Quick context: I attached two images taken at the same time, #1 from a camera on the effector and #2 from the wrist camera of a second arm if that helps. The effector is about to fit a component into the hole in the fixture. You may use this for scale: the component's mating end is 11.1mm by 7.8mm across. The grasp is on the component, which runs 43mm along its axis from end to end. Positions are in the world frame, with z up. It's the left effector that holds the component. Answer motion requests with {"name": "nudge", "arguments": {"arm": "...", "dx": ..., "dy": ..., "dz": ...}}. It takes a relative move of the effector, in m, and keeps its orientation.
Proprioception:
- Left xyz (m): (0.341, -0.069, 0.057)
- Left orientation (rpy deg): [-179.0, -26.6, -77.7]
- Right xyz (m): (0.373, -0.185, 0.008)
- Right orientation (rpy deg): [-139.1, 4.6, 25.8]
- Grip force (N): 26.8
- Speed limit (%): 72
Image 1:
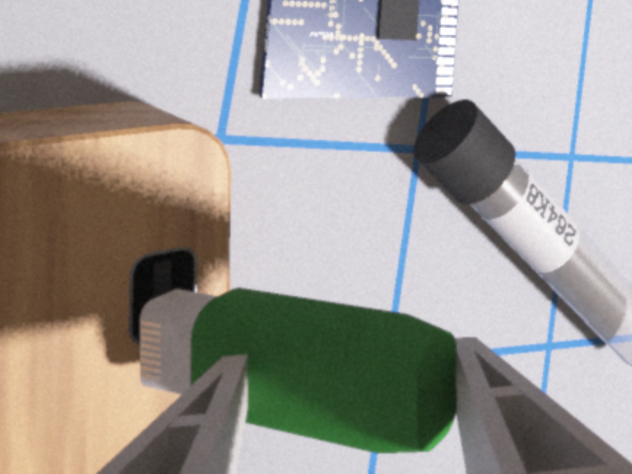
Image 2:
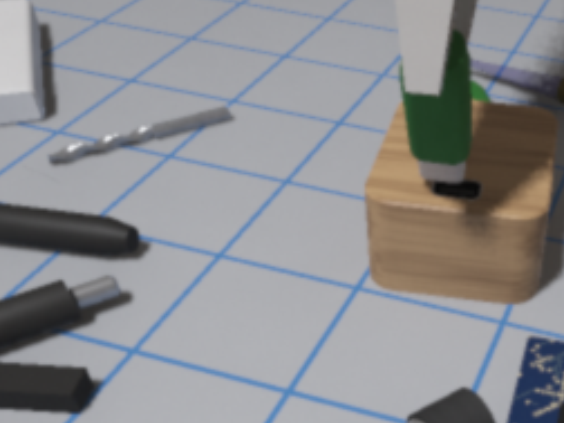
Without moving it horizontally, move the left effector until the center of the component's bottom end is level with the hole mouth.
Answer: {"name": "nudge", "arguments": {"arm": "left", "dx": 0.000, "dy": 0.000, "dz": -0.004}}

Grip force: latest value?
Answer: 26.8 N

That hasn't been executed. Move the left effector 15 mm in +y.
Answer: {"name": "nudge", "arguments": {"arm": "left", "dx": 0.000, "dy": 0.015, "dz": 0.000}}
